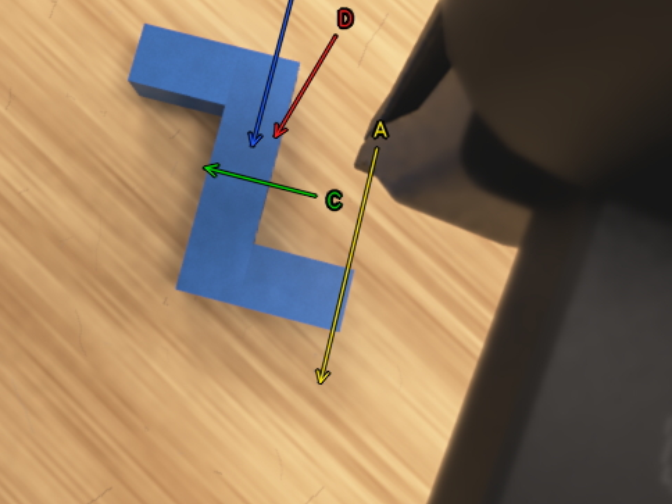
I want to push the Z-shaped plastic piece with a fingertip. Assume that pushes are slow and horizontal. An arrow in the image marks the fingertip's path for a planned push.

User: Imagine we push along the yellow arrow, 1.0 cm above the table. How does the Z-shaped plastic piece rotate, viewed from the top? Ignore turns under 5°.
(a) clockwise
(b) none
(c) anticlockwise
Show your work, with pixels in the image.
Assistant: The push goes from (377, 148) to (320, 382).
In the image, it goes mostly down.
The center of mass is at (240, 177).
The push's line passes right of the center of mass.
Pushing down, right of the center of mass, turns it clockwise.
Answer: a
